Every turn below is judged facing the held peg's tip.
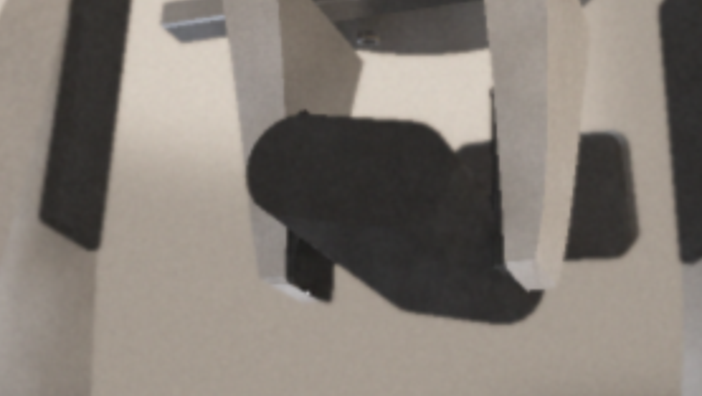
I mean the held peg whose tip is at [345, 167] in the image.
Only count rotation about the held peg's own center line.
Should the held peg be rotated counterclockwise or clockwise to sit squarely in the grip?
Counterclockwise
